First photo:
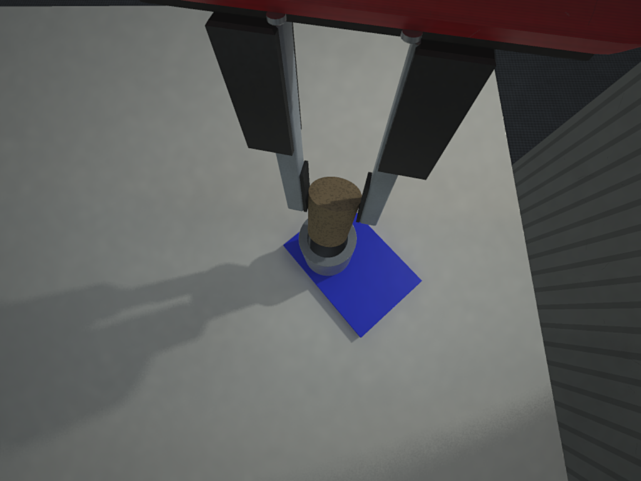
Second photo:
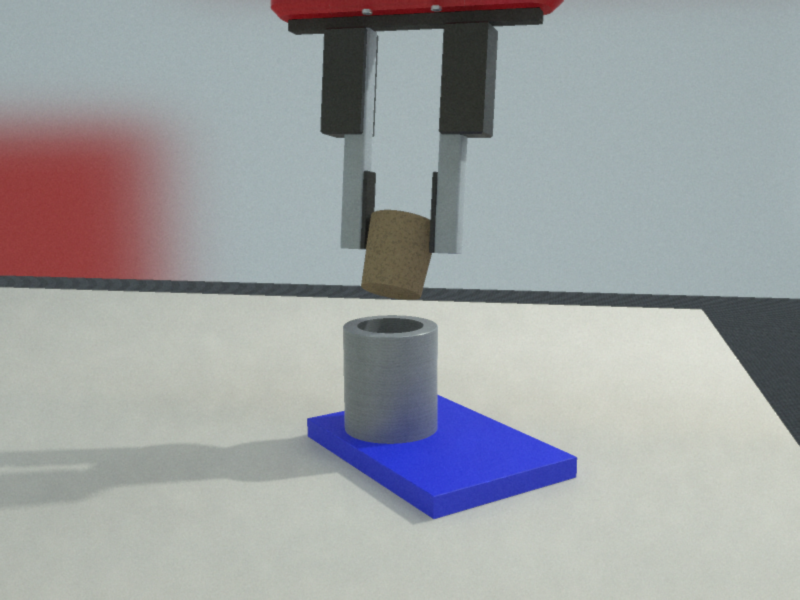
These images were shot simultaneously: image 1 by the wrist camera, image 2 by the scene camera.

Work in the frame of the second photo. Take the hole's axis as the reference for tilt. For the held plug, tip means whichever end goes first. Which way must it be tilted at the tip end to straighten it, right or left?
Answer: right

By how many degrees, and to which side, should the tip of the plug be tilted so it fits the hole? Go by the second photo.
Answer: 11° to the right

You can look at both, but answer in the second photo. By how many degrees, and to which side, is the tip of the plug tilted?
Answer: 11° to the left

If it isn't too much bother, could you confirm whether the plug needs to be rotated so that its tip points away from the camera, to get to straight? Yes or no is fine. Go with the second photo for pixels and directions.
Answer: Yes
